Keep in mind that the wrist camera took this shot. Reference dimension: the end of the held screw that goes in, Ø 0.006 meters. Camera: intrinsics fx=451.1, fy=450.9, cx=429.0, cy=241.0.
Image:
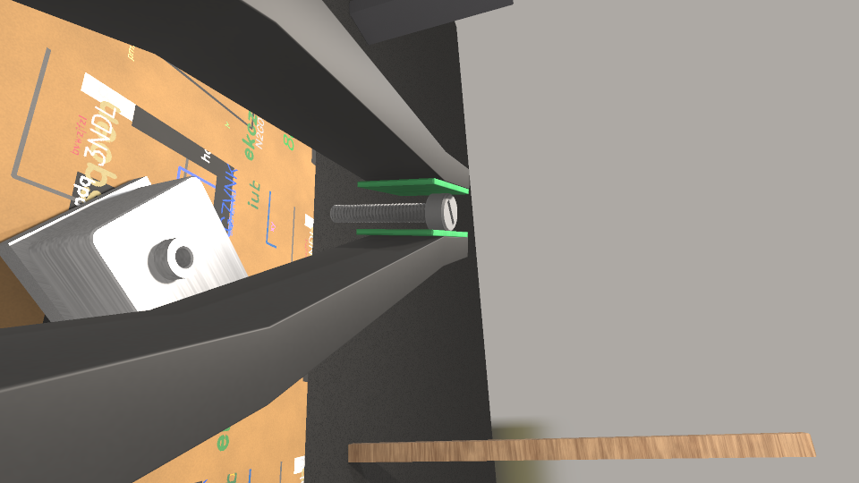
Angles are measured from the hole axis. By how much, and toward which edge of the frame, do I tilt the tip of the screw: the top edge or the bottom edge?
7.9° toward the bottom edge
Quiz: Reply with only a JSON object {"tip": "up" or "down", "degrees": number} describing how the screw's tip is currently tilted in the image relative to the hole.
{"tip": "up", "degrees": 7.9}
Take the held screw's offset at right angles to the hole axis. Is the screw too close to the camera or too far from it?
Too close
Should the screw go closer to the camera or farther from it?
Farther
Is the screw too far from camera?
No
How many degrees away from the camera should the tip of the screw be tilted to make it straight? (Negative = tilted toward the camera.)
-10.9°
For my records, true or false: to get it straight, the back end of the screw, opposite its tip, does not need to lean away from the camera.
False
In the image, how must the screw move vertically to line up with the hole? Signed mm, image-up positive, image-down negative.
-6 mm
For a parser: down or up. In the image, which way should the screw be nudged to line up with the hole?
down
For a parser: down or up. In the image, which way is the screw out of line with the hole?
up
